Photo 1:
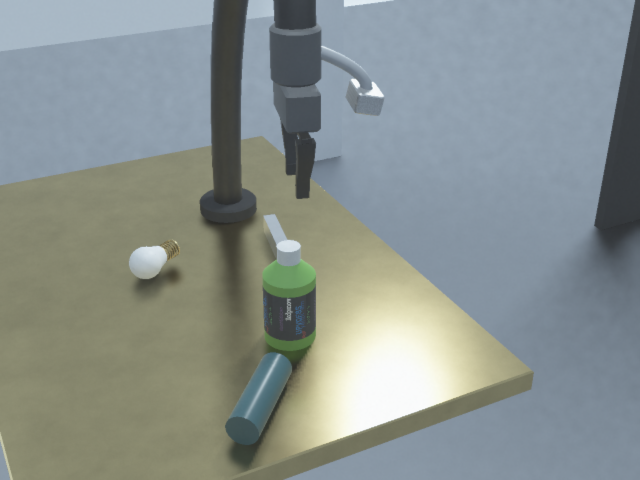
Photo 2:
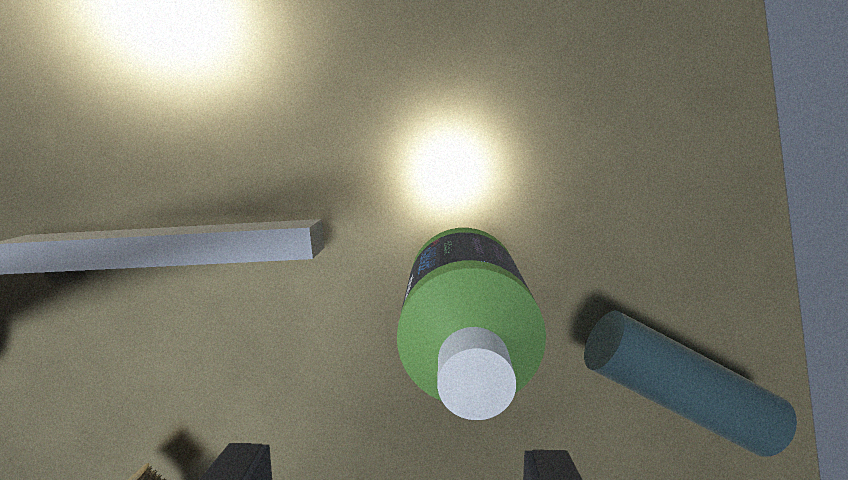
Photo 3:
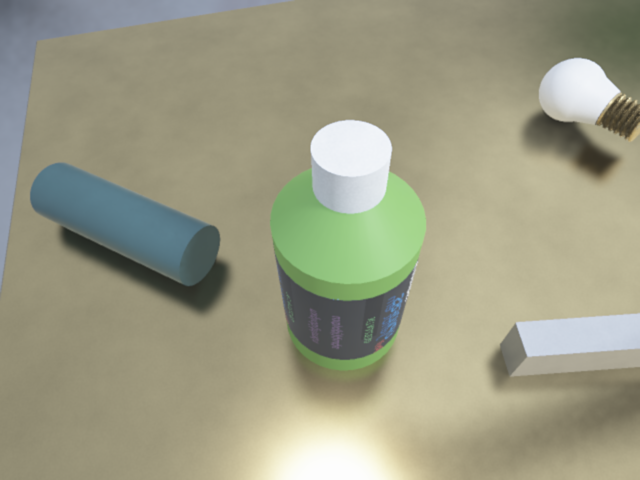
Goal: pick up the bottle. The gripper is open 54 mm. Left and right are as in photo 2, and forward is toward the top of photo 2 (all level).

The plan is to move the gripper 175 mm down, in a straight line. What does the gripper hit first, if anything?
The bottle

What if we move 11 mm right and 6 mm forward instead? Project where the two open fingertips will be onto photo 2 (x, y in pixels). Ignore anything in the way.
[321, 450] and [577, 456]

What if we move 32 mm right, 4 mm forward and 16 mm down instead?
[421, 418] and [644, 422]

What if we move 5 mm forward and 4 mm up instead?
[263, 468] and [527, 474]
